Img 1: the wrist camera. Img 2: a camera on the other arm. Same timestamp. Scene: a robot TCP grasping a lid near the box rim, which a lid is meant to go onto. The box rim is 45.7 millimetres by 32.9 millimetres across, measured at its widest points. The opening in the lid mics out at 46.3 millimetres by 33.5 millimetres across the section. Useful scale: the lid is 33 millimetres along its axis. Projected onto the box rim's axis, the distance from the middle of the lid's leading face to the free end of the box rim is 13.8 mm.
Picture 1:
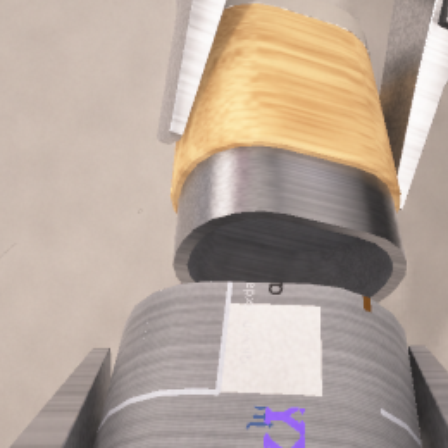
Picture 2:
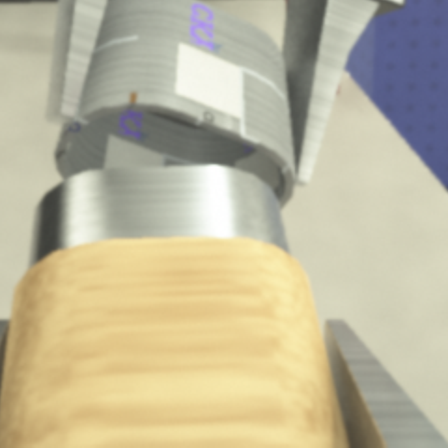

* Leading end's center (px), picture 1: (264, 348)
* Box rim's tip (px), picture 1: (290, 269)
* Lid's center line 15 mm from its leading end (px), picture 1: (259, 441)
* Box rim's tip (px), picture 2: (157, 225)
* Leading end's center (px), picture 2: (175, 176)
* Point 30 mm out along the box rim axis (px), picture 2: (150, 106)
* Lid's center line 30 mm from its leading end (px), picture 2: (181, 68)
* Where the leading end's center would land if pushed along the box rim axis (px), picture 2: (180, 236)
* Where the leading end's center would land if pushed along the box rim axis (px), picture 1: (262, 274)

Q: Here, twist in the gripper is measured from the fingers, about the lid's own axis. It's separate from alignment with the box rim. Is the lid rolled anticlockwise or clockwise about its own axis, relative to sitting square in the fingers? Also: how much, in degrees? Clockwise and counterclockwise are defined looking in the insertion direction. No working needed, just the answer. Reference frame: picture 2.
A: Anticlockwise, 3 degrees

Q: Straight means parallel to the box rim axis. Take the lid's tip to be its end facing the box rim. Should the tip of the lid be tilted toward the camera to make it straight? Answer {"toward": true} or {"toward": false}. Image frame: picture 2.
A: {"toward": true}

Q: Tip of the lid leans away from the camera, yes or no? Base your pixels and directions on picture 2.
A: Yes

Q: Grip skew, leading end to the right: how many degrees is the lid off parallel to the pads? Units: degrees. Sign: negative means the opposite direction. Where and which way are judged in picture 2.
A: -4

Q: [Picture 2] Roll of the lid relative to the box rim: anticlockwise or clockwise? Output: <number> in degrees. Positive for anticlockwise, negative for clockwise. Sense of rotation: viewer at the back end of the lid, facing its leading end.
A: 25

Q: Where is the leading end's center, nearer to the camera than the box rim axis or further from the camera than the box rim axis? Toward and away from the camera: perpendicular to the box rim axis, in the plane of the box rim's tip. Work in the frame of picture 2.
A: Further
